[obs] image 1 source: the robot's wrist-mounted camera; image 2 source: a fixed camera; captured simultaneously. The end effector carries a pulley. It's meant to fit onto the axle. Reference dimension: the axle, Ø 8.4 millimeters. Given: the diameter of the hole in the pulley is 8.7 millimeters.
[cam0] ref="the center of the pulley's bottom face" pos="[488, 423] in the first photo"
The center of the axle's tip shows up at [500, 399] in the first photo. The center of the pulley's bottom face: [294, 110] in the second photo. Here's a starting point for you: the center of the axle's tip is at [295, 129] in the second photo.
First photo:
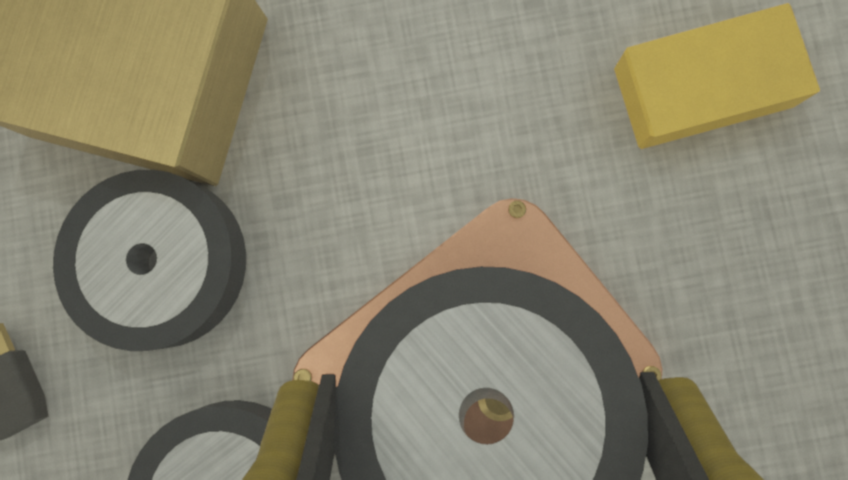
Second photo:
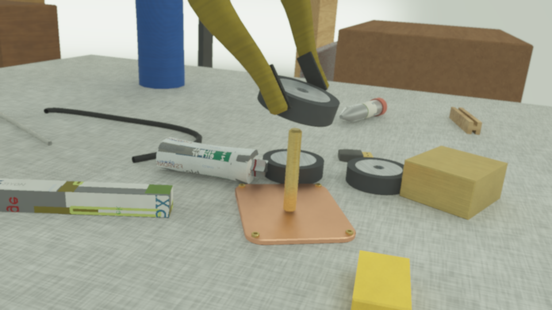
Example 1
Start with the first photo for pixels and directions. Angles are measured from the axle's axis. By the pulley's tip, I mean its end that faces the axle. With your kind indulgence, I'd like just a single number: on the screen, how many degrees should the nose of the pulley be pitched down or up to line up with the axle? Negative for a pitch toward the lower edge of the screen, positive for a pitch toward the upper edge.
+15°
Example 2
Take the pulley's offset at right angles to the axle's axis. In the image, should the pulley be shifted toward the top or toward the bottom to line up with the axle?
Toward the top
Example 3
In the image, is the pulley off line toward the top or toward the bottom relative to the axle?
Toward the bottom
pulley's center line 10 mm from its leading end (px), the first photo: [486, 417]
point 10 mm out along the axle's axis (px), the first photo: [502, 407]
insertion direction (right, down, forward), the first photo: [0.05, 0.11, 0.99]
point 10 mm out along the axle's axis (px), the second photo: [296, 113]
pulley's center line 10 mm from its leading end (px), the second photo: [300, 95]
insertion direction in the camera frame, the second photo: [-0.06, 0.95, 0.32]
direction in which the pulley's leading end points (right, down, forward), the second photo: [-0.30, 0.88, 0.37]
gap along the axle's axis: 11 mm
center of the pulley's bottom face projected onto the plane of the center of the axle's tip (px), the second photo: [293, 127]
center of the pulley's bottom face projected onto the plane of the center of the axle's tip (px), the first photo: [486, 414]
